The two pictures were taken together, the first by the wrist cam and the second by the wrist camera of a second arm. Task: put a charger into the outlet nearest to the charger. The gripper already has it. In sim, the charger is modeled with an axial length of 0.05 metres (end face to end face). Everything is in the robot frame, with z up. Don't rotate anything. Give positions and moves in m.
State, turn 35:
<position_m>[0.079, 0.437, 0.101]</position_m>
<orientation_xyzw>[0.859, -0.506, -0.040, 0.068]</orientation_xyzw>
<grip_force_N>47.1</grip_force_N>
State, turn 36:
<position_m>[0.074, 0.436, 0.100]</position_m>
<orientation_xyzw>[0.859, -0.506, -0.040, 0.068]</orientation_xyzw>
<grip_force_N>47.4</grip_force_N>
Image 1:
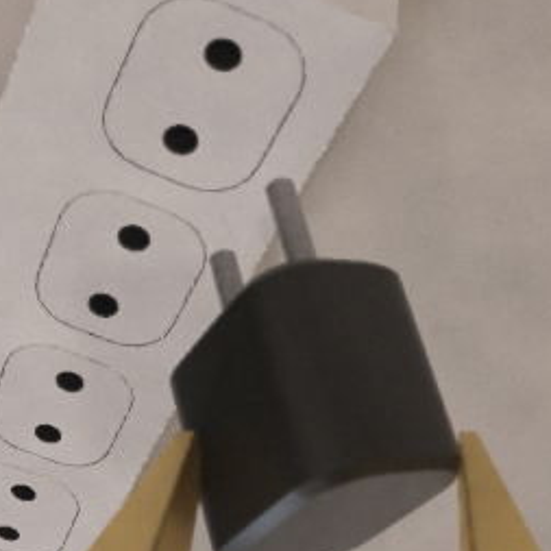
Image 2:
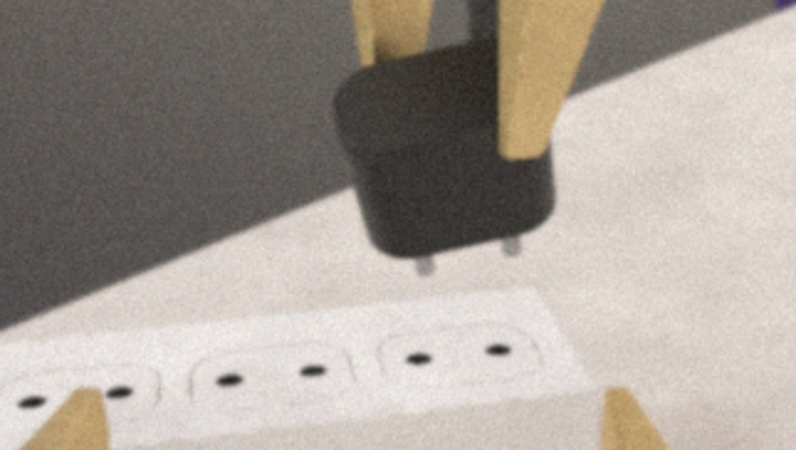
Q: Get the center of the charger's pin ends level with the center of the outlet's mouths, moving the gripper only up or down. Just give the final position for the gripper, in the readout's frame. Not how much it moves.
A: [0.074, 0.436, 0.071]
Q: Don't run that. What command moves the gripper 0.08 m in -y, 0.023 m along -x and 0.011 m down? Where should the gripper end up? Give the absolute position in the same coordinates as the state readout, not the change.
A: [0.051, 0.356, 0.089]
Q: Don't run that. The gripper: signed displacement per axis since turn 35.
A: [-0.005, -0.001, -0.001]
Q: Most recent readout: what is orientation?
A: [0.859, -0.506, -0.040, 0.068]
